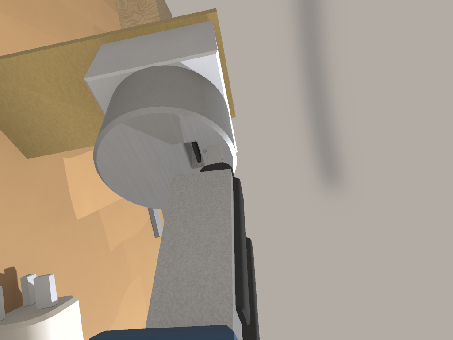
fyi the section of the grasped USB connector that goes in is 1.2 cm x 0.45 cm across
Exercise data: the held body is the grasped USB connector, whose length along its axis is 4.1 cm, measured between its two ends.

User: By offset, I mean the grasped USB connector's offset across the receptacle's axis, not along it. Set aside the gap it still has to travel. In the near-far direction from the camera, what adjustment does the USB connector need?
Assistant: Move it farther from the camera.
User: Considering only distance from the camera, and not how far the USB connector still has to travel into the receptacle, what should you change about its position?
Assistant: Move it farther from the camera
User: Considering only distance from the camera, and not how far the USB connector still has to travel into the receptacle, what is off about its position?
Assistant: It is too close to the camera
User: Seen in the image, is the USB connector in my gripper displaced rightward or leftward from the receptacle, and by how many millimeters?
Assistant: Rightward, 7.8 mm
